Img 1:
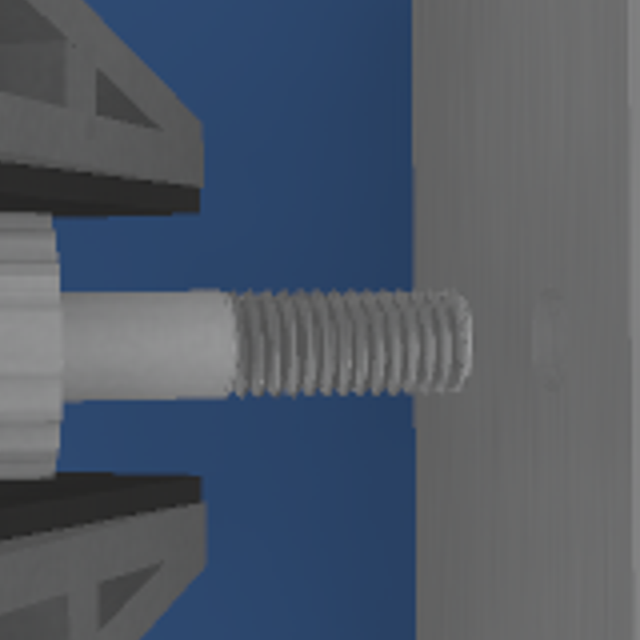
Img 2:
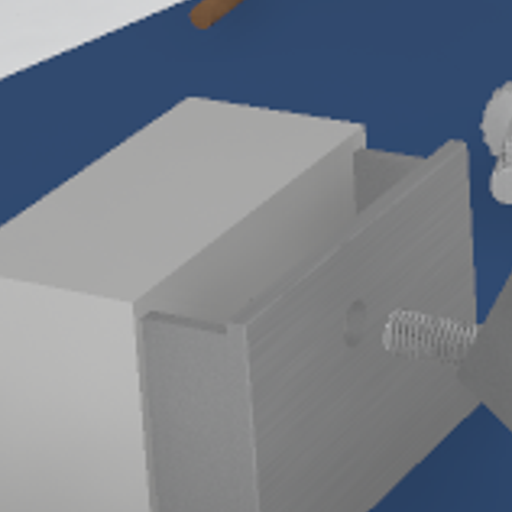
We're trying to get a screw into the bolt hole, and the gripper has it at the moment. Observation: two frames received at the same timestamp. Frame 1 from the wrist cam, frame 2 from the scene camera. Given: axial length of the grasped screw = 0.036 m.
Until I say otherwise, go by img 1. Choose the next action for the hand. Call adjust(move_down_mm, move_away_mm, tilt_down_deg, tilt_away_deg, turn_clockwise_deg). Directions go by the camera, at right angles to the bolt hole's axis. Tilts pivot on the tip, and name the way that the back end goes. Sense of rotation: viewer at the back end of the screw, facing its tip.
adjust(0.0, 0.0, 0, 0, 0)
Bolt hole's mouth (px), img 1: (550, 340)
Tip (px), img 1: (457, 341)
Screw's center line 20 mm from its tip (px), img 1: (194, 344)
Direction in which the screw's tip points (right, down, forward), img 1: [0.95, -0.01, 0.31]
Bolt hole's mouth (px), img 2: (355, 323)
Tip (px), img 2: (393, 331)
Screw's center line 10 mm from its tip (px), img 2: (446, 341)
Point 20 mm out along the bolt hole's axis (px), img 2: (459, 344)
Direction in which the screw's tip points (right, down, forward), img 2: [-0.87, -0.08, 0.49]
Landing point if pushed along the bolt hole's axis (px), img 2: (355, 323)
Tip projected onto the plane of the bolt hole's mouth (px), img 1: (550, 340)
